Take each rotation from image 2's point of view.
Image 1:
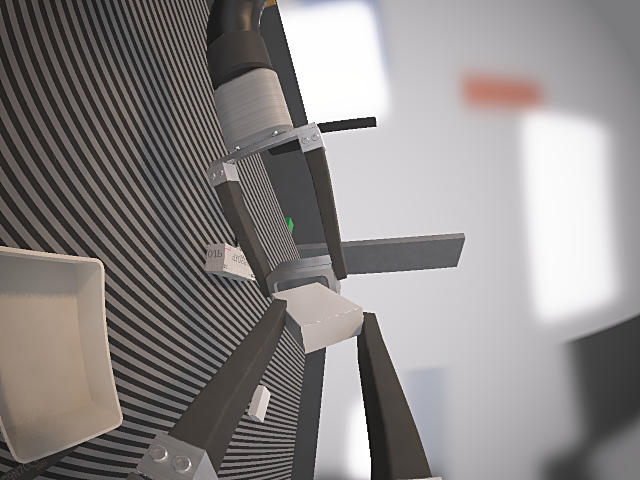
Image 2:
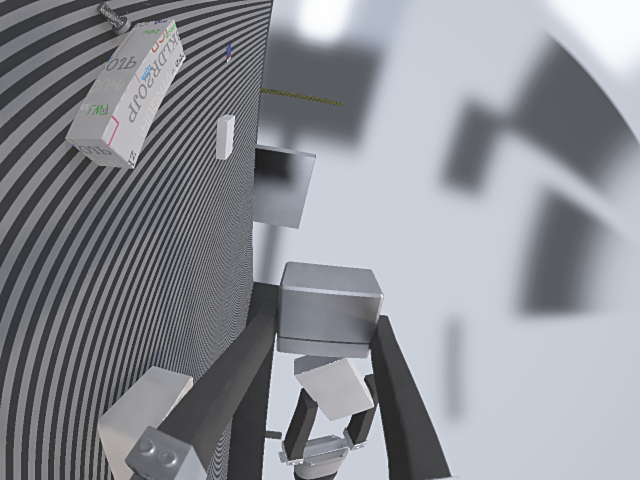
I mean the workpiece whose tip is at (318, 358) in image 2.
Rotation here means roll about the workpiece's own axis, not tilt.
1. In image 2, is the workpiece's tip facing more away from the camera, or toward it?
Toward
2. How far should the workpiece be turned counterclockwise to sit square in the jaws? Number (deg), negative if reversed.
+17
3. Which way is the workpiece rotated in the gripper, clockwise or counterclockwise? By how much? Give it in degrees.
17 degrees clockwise
